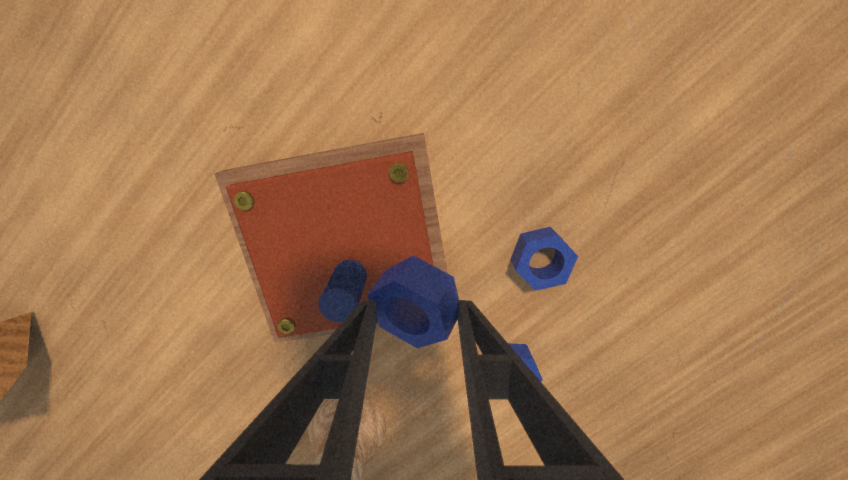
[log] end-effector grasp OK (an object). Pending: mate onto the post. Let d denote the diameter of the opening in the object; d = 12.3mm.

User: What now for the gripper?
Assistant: Swing the object's tail end 19 degrees right and 23 degrees towards the camera, pivoting on its leading end. Move the object 22 mm left and 18 mm away from the camera. Then guide it straight on.
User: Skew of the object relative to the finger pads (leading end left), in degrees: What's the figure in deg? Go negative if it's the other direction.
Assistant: -24
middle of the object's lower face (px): (423, 289)
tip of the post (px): (337, 306)
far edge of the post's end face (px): (334, 322)
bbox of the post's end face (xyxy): [318, 289, 356, 323]
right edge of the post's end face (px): (356, 310)
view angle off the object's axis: 50 degrees
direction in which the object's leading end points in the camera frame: [0.42, -0.57, 0.71]
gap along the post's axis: 13 mm
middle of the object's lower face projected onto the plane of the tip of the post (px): (423, 269)
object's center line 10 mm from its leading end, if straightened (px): (423, 308)
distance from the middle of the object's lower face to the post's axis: 28 mm
